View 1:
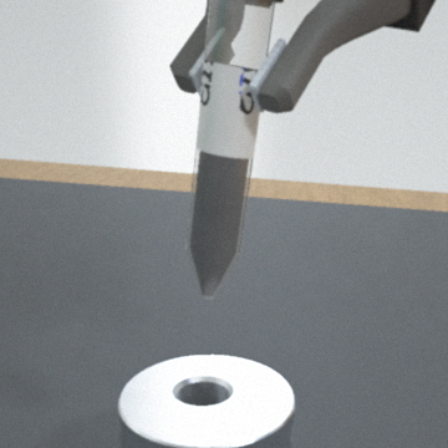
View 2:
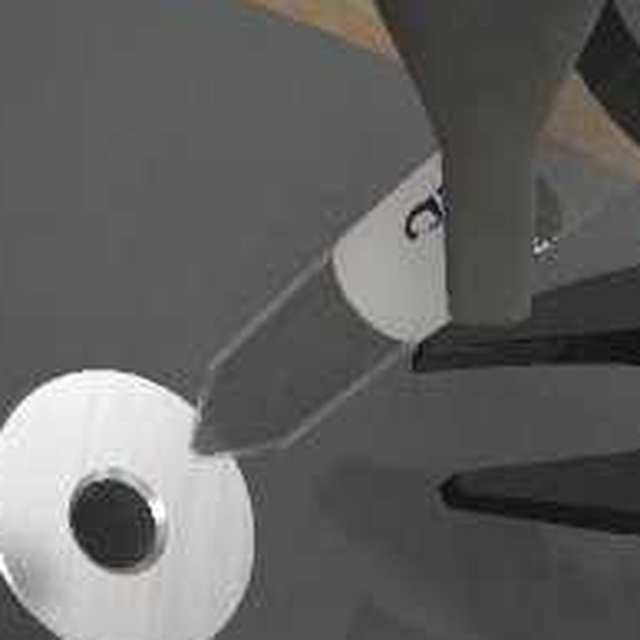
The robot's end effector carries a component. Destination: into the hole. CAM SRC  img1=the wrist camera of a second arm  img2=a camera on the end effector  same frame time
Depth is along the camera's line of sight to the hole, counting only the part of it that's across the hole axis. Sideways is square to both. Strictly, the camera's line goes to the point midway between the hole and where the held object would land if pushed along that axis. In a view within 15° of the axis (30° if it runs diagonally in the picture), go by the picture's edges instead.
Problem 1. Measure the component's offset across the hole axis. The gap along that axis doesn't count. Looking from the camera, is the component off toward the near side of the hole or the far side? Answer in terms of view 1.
Far side
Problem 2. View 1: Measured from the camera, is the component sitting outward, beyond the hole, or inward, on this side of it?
Outward
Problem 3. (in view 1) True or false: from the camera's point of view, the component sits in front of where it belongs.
False
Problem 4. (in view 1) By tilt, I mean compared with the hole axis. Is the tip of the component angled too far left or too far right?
Too far left
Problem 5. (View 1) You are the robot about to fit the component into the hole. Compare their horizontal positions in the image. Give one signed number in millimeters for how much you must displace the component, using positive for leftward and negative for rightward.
+1 mm
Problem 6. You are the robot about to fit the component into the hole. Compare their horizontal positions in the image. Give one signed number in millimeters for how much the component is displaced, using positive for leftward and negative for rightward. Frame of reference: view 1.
-1 mm
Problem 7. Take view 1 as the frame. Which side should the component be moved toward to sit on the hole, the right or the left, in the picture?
left
